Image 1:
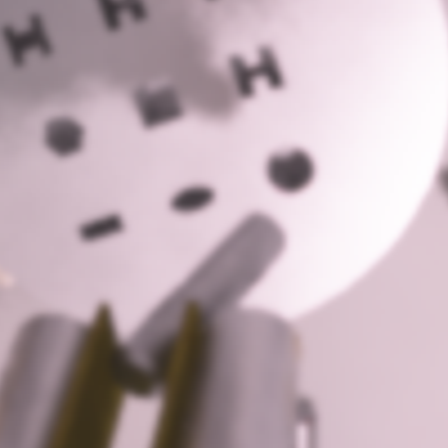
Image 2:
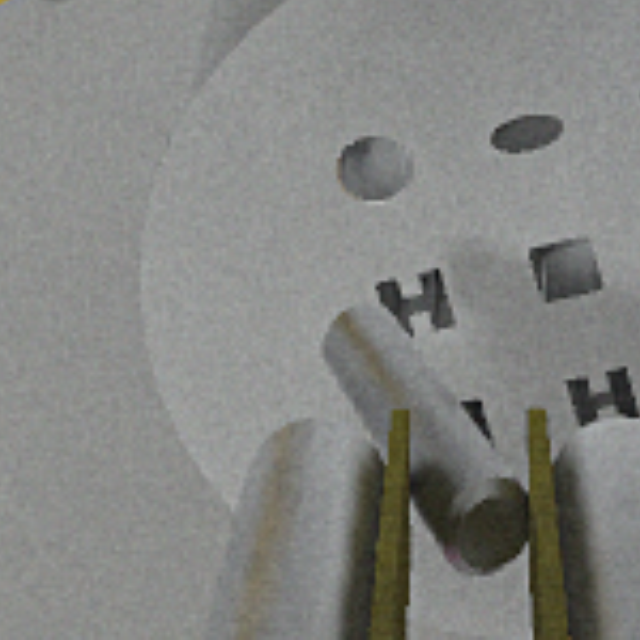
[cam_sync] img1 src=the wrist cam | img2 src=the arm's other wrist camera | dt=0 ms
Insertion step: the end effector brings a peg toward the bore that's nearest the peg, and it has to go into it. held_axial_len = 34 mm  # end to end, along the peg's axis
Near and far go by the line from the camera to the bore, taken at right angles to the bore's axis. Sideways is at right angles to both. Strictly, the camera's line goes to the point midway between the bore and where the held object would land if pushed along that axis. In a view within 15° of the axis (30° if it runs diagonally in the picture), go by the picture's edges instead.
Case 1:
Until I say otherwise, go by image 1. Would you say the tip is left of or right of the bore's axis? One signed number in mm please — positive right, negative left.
-0.1
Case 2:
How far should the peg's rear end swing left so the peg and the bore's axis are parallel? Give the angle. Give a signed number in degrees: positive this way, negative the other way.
-15
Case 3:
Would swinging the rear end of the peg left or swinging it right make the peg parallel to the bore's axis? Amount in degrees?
Right, 15°
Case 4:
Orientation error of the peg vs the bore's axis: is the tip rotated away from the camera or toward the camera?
Toward
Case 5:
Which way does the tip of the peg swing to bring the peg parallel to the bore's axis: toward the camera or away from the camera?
Away
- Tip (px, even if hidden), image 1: [265, 232]
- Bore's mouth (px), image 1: [290, 170]
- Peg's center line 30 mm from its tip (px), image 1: [152, 357]
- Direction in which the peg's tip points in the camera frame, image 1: [0.34, -0.59, 0.73]
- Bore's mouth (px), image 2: [373, 170]
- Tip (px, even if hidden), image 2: [358, 339]
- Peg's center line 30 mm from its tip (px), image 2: [471, 503]
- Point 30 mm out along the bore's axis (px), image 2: [357, 342]
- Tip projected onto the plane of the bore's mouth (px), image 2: [374, 170]
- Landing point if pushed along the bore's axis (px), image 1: [289, 169]
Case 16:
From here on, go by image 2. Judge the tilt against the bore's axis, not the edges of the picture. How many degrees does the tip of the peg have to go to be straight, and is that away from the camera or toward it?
13°, toward the camera
